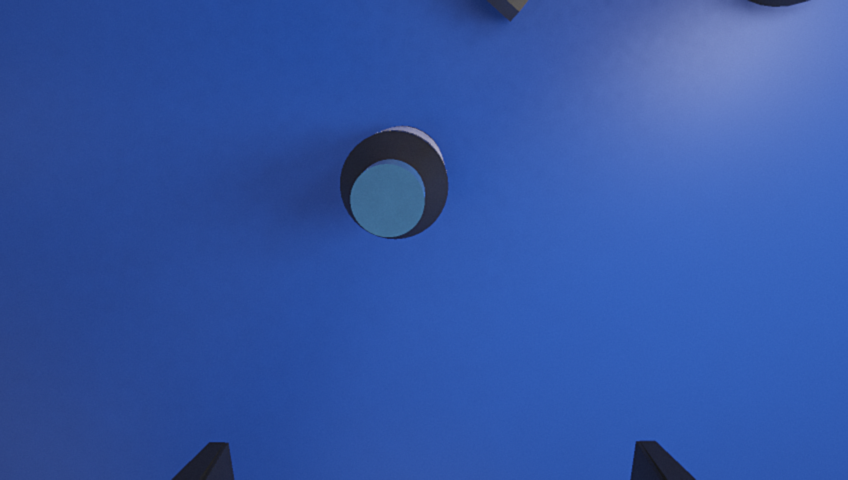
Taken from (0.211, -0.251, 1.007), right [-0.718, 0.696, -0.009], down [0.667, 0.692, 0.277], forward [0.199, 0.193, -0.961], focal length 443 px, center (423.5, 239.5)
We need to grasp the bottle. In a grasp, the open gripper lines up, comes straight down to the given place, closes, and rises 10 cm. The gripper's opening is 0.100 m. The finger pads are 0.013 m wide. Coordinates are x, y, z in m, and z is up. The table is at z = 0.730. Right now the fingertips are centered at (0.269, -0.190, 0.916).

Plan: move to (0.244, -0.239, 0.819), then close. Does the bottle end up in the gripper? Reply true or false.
true

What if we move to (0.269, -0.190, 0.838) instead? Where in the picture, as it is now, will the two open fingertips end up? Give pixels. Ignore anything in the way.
(310, 322) and (549, 320)

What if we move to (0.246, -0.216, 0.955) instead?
(84, 470) and (773, 468)

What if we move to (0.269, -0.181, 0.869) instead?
(309, 378) and (589, 376)

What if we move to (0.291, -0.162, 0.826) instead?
(332, 379) and (545, 378)

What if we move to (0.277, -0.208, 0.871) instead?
(234, 345) and (524, 343)

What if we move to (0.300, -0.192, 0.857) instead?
(243, 390) and (499, 389)

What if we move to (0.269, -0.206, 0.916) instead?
(183, 425) and (593, 424)
